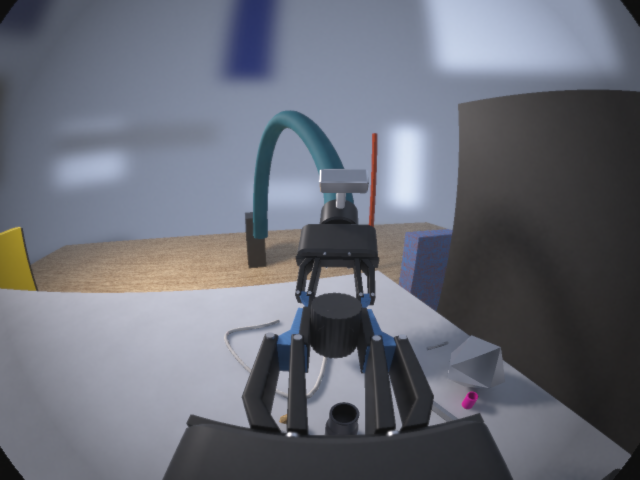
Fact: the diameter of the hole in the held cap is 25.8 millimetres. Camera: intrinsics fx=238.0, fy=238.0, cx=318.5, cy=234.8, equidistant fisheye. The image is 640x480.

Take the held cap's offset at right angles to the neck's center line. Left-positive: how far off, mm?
13 mm
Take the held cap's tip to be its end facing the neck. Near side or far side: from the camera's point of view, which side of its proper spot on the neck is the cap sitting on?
Far side
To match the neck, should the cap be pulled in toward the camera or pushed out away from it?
Pulled in
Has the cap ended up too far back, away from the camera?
Yes
